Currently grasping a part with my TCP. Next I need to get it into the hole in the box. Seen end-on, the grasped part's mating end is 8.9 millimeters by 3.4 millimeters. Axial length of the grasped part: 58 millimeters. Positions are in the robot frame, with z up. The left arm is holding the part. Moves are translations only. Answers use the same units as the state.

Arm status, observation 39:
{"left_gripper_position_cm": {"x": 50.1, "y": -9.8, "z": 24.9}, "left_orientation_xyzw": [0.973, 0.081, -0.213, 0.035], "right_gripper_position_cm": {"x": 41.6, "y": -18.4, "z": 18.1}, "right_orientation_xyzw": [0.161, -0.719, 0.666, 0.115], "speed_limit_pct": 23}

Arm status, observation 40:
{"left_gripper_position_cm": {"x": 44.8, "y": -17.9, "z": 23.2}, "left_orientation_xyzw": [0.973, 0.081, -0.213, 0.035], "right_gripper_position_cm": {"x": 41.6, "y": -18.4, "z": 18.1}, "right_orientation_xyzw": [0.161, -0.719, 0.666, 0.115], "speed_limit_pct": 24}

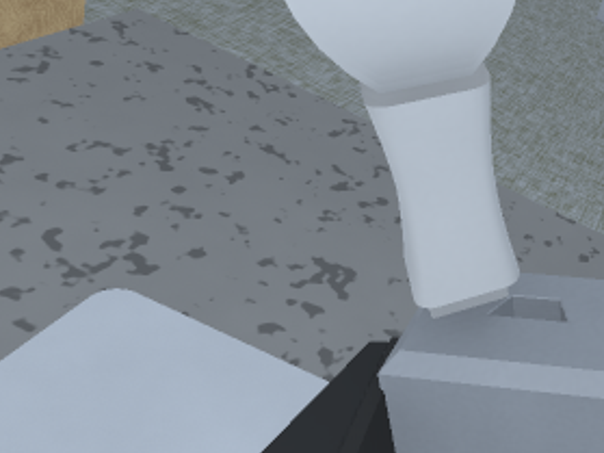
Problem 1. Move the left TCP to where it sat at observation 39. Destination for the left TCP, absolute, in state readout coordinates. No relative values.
{"x": 50.1, "y": -9.8, "z": 24.9}

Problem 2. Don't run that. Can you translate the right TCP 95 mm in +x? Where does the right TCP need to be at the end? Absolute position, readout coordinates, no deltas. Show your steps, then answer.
Now at {"x": 41.6, "y": -18.4, "z": 18.1}
Move by {"x": 9.5, "y": 0.0, "z": 0.0}
x: 41.6 + 9.5 = 51.1
y: -18.4 + 0.0 = -18.4
z: 18.1 + 0.0 = 18.1
Final answer: {"x": 51.1, "y": -18.4, "z": 18.1}
